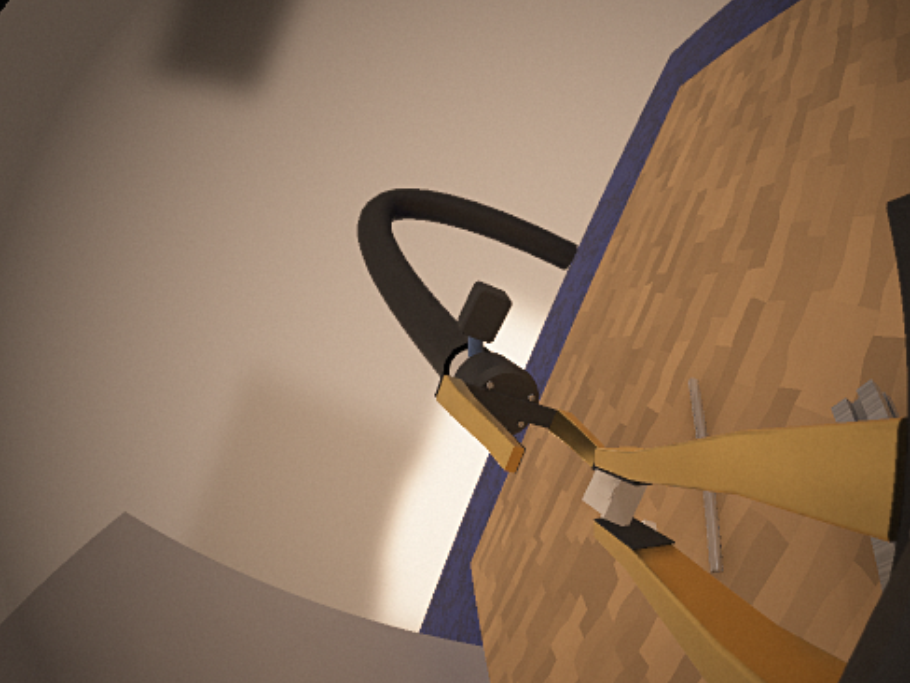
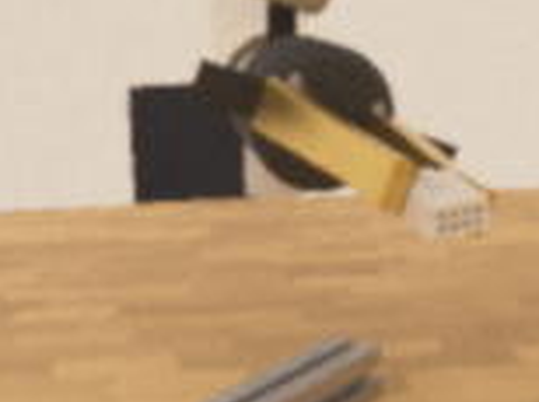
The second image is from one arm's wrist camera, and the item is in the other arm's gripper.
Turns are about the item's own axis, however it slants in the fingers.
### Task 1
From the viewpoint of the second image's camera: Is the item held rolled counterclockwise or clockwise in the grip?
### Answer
Counterclockwise
